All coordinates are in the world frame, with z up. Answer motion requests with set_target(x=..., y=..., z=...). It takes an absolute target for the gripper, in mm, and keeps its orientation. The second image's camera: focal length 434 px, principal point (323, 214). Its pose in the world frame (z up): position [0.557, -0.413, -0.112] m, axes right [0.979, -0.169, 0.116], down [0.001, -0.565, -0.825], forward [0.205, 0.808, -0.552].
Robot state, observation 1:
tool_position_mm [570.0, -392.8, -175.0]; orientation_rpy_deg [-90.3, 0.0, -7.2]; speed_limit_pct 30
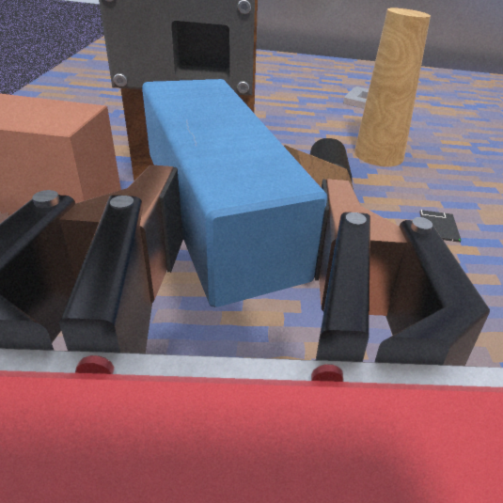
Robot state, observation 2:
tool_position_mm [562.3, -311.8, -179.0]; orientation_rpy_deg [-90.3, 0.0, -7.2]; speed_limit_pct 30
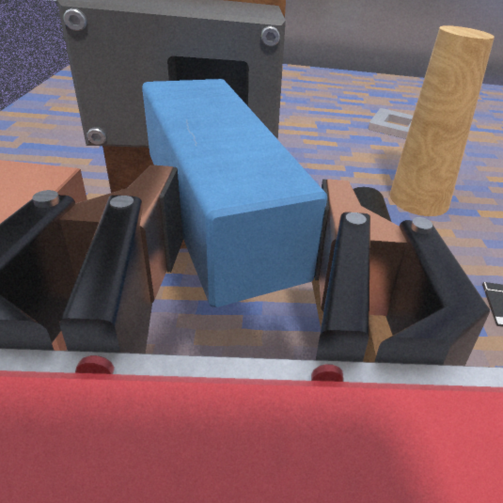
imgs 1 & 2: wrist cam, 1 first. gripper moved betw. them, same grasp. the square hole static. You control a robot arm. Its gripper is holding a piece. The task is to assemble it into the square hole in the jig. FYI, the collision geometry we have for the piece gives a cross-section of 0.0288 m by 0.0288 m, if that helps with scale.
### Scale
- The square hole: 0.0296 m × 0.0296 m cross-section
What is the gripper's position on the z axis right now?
-179.0 mm
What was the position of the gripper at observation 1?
[570.0, -392.8, -175.0]
